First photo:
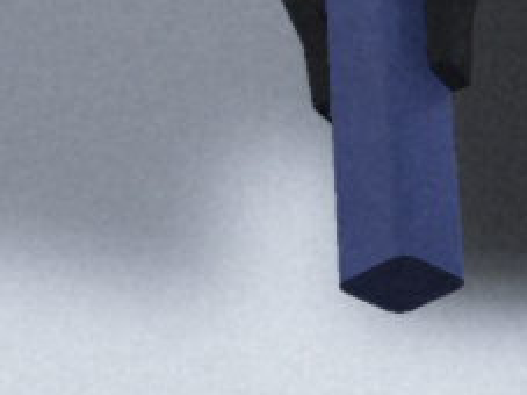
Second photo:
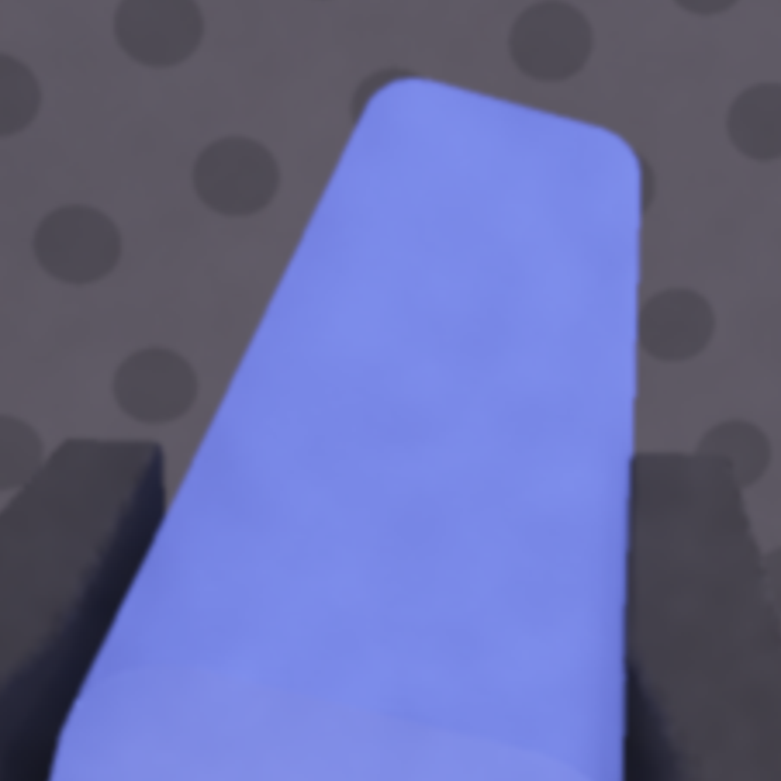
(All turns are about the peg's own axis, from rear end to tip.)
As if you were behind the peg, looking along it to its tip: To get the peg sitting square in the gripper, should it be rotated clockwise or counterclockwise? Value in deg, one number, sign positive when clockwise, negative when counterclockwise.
-15
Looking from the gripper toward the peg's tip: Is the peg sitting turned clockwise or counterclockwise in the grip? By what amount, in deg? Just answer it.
clockwise, 15°
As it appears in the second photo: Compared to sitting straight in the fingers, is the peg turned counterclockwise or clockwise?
clockwise
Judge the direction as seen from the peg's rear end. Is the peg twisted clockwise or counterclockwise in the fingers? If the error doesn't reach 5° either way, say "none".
clockwise
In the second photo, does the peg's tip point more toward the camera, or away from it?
away
